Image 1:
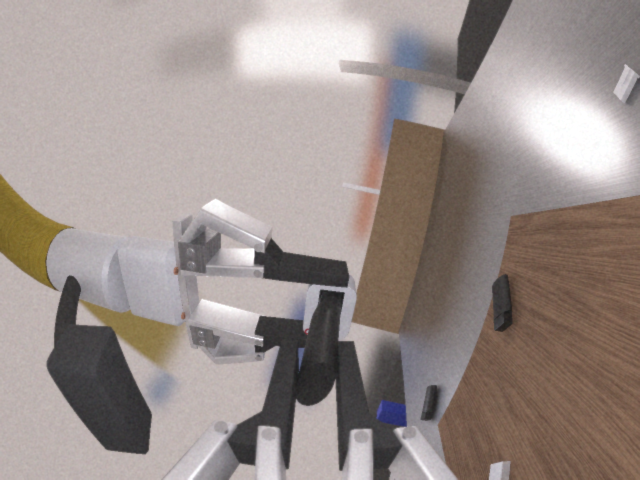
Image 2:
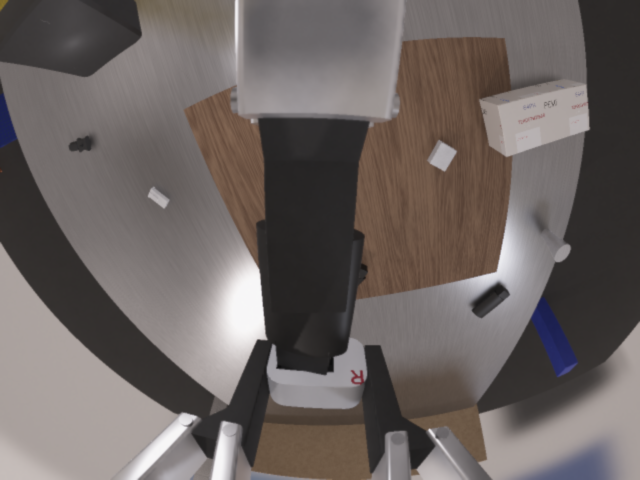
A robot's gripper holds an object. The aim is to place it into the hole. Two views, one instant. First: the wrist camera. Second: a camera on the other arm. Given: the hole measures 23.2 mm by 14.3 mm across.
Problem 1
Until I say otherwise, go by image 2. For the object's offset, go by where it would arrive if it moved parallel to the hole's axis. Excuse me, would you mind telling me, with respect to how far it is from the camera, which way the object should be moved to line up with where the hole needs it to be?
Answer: Farther from the camera
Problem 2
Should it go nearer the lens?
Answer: No
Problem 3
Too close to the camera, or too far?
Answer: Too close.
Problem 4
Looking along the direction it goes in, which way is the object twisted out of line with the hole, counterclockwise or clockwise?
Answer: It's twisted 10.6° clockwise out of line.
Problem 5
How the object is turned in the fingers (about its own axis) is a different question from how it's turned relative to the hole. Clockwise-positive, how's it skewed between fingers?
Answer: +15.9°
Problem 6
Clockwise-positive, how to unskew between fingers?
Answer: -15.9°
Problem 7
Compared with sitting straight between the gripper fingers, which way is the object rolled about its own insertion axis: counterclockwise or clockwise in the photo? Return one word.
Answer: clockwise
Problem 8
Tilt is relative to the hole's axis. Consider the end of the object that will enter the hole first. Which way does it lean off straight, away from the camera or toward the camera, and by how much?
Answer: Away from the camera, 2.8°
